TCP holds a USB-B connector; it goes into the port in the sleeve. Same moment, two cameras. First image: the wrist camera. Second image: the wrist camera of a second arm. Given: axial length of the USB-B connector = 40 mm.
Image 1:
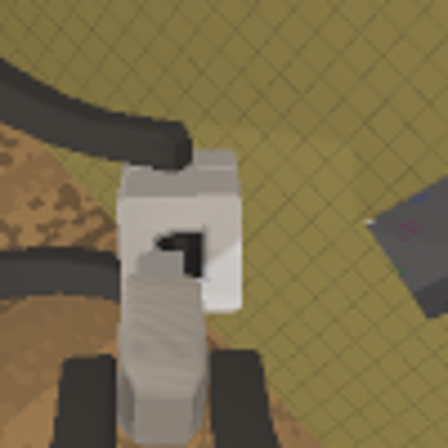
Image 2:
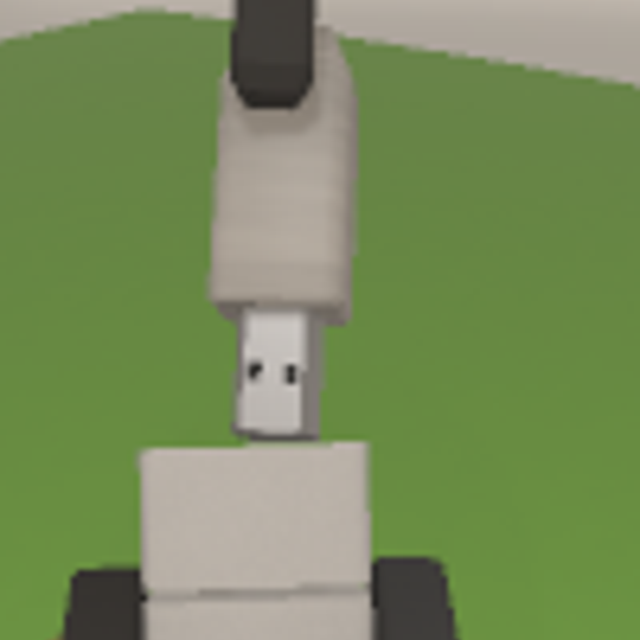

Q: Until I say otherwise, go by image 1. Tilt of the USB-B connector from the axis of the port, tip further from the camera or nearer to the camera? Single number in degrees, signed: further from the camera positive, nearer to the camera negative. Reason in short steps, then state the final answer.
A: If it were straight, the USB-B connector would be seen about 25° from end-on
It's seen about 30° from end-on
Its tail end leans 30 - 25 = 5° further from the camera, so its tip points nearer to the camera
Answer: -5
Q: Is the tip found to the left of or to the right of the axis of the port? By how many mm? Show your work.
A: Tip at [158, 269], port at [180, 255]
Gap along the axis ≈ 1.1 mm
Pushed straight in, it lands at [158, 267]
Its miss has a component of 21.3 px to the left
Scale that way ≈ 6.0 px/mm
Offset = 21.3 / 6.0 = 3.6 mm
Answer: Left, 3.6 mm
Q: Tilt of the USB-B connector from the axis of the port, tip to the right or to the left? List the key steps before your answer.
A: Tip at [158, 269]
30 mm back along its center line: [161, 376]
If it were straight, that would be at [152, 360]
The difference has a component of 9.7 px to the right
At about 7.09 px/mm, that's 9.7 / 7.09 = 1.4 mm
Its tail end leans asin(1.4 / 30) = 3° that way, so its tip points to the left
Answer: Left
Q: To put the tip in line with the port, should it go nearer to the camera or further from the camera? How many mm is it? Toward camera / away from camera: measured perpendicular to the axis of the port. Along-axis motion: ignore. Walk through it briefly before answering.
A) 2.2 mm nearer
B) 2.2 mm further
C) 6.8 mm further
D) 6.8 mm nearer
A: Image 1: tip at [158, 269], port at [180, 255]
Image 2: tip at [273, 437], port at [253, 452]
Let g be the gap along the axis, d the offset away from image 1's camera, and s the offset to the right in image 1
s ≈ -3.6 mm
In image 1 it looks 2.4 mm out along the axis: 0.41 g + 0.91 d + 0.02 s = 2.4
In image 2 it looks 1.3 mm out along the axis: 1.0 g - 0.05 s = 1.3
Solving: g = 1.1 mm, d = 2.2 mm
Answer: A
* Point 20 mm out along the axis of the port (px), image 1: [179, 311]
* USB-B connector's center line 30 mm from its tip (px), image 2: [290, 136]
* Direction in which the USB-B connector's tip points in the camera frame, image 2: [-0.07, 0.98, -0.18]
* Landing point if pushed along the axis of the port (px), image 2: [274, 449]
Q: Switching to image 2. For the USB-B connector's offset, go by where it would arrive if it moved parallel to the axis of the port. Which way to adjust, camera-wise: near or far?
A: Far.
